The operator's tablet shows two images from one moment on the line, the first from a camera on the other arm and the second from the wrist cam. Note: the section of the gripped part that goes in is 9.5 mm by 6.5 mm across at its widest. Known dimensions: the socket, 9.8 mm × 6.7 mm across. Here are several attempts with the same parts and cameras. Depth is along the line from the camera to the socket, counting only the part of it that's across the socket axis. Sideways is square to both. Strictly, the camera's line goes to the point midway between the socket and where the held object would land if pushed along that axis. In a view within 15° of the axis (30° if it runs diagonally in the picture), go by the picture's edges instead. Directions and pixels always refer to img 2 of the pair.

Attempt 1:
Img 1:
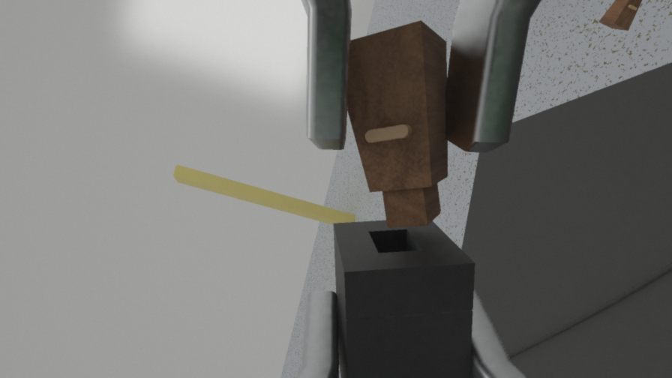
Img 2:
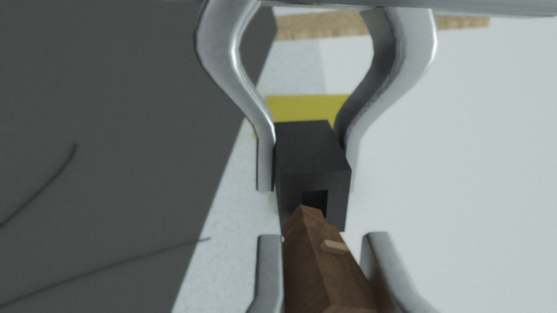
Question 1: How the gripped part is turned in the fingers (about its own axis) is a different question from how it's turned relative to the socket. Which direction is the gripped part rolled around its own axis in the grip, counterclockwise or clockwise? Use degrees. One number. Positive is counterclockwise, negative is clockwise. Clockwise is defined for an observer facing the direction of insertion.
-31
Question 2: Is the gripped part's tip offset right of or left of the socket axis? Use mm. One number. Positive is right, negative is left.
-4.4
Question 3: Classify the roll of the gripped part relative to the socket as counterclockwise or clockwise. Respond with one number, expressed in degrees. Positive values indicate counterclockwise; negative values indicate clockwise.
-30
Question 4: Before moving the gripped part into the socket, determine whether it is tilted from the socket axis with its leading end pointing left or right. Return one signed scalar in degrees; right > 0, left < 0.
-4
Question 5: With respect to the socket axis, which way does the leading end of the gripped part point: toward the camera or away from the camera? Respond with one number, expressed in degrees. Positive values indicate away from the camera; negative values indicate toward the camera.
-9
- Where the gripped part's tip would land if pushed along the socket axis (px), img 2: (299, 211)

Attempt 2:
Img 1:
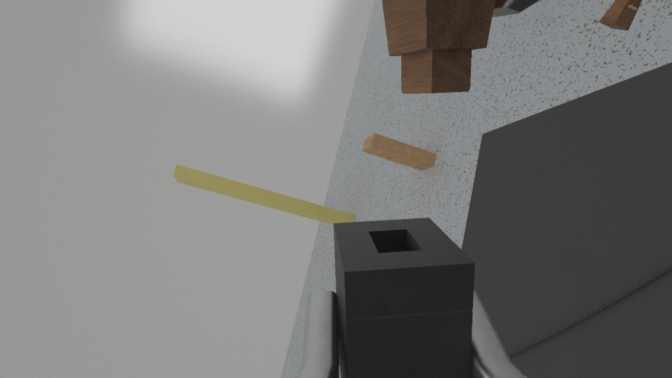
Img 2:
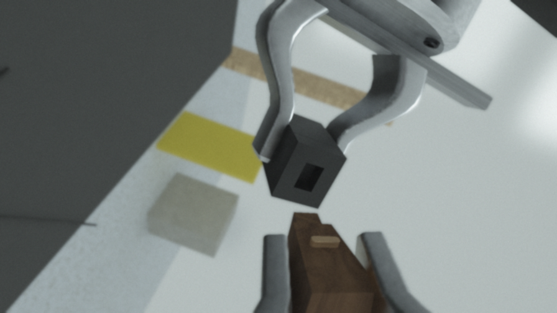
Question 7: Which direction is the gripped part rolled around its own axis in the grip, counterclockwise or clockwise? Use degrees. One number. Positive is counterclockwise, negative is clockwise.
-12
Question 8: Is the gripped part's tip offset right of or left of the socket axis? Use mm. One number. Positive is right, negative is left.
-7.4
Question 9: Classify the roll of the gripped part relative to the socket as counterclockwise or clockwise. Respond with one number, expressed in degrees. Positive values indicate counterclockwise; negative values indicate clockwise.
+13
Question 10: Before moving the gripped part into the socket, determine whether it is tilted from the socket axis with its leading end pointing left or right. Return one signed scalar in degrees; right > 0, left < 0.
0
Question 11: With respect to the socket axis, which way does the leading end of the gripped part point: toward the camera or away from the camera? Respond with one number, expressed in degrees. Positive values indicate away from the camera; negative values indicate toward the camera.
0
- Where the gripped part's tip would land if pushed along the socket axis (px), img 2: (284, 180)

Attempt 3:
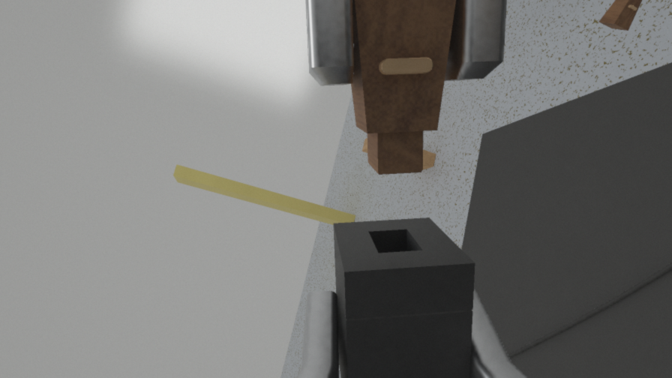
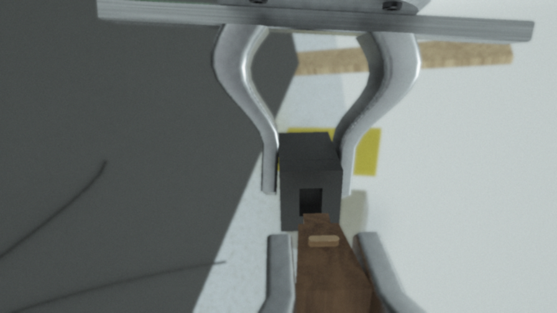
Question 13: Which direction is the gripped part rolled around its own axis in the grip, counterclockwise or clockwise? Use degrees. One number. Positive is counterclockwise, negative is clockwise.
0
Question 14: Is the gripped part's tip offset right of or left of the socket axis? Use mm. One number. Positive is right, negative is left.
0.0
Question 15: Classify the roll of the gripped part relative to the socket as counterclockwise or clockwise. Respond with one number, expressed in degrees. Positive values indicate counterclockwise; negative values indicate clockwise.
0
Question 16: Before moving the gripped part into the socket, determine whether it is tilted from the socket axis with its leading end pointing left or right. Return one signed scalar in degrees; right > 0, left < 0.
0
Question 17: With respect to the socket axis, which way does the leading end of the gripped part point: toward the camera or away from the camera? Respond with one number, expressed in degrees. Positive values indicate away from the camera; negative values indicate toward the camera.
0
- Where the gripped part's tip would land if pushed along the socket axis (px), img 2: (310, 202)

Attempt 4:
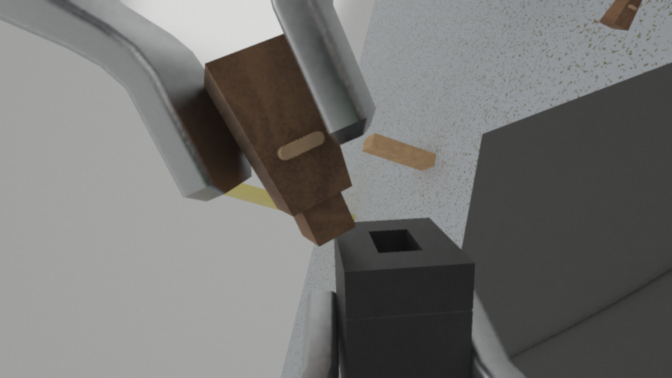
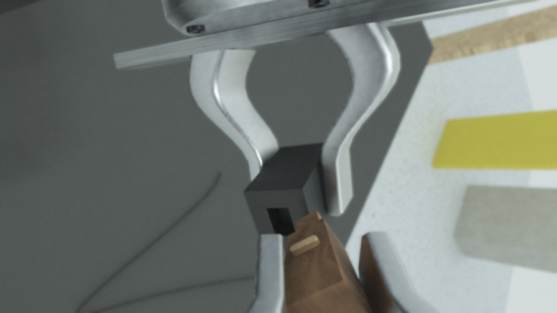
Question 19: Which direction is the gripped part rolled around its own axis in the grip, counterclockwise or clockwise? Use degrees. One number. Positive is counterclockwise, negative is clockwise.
+31
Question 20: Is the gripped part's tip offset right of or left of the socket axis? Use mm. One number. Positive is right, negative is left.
+8.7
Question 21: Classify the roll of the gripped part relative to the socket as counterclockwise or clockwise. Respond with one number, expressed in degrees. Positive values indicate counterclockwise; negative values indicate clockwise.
+16
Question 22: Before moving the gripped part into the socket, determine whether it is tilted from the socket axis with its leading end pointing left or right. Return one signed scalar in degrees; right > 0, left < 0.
-20
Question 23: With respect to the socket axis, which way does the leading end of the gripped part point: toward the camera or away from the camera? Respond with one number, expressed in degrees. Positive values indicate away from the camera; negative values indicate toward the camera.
+10
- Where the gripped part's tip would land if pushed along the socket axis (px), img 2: (316, 223)

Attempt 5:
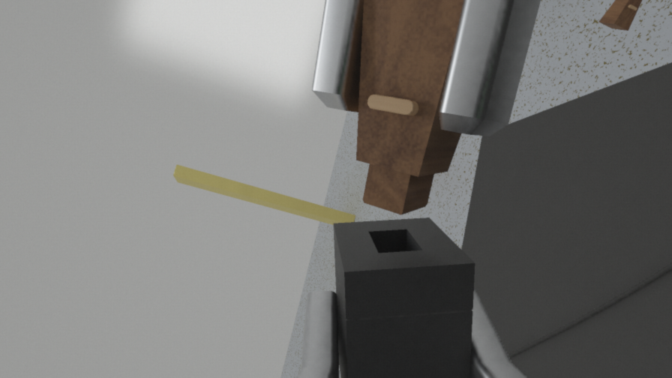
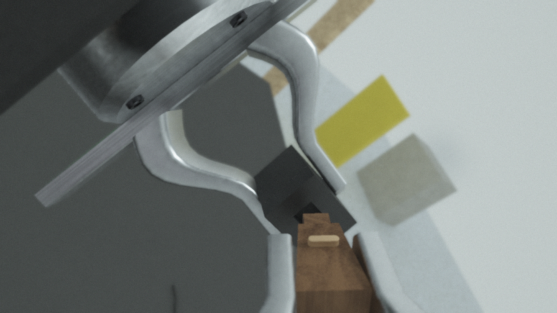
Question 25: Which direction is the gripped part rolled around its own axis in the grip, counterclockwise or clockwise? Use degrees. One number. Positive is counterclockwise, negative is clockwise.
0
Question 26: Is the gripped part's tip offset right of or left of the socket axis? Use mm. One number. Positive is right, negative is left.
-0.4
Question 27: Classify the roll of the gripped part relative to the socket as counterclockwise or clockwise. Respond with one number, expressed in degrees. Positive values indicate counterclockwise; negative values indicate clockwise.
-38
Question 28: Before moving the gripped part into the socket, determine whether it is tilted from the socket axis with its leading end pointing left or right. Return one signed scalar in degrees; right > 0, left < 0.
+12
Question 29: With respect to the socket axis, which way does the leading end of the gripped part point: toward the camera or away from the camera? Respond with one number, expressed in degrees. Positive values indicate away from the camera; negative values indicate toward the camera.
-3
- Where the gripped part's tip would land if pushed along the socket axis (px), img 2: (308, 215)
